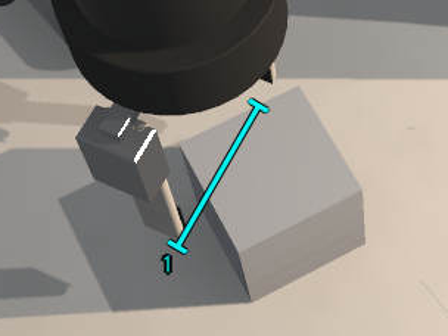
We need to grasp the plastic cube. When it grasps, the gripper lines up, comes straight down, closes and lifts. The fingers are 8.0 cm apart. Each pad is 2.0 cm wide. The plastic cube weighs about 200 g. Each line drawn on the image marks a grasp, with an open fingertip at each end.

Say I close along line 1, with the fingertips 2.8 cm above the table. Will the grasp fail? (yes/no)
yes
